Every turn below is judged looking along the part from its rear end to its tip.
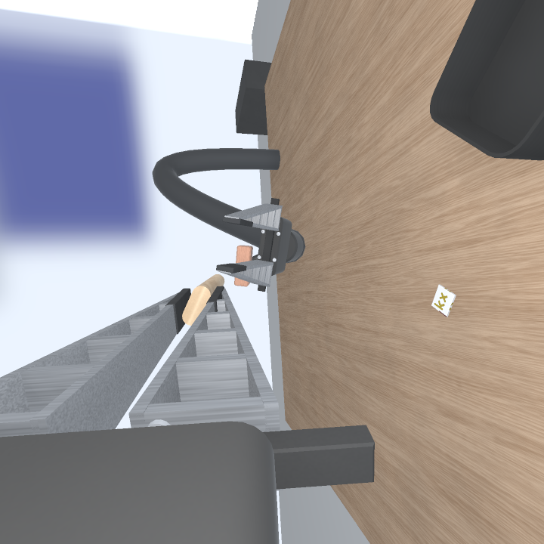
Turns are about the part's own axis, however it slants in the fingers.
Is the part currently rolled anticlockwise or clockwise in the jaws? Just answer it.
Clockwise
